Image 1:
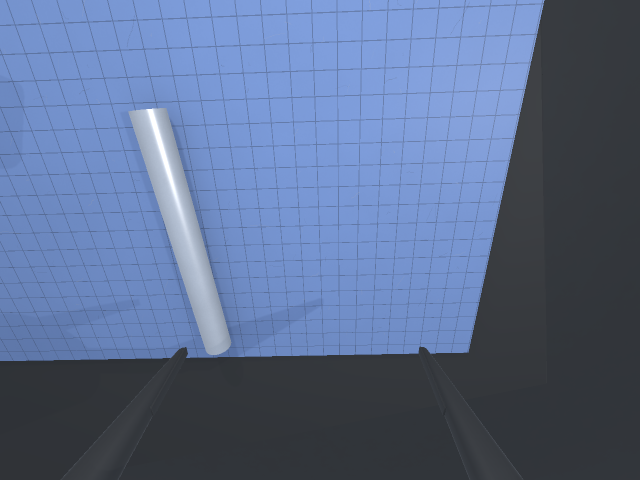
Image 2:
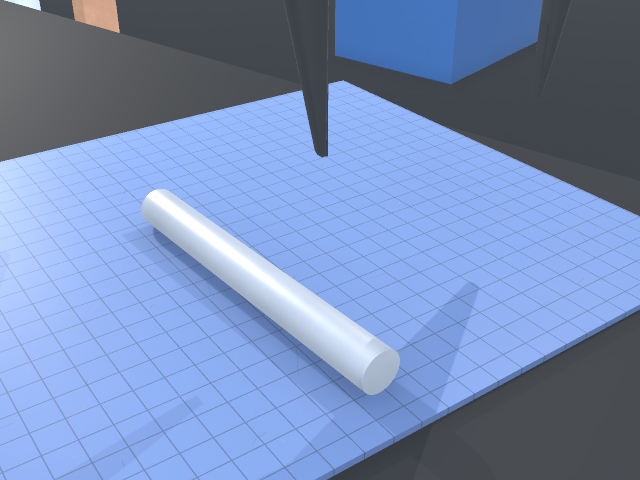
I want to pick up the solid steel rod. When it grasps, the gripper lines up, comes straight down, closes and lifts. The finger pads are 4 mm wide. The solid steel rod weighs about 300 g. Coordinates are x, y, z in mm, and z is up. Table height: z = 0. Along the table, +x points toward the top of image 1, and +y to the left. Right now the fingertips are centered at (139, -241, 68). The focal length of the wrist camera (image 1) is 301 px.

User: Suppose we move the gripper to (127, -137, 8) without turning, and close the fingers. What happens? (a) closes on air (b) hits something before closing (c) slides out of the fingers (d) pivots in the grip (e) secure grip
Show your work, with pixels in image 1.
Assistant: Open fingertips: (72, 296) and (233, 296)
Their height above the table: 8 mm
Way in: clear.
The fingers overlap it by 10 mm from their tips.
Width at the pads: 17 mm
Once gripped, the pads press on it about 5° from head-on.
Weight: about 300 g
Center of mass: (189, 247), 36 mm horizontally from the middle of where it's gripped
The pads can hold that.
Answer: e
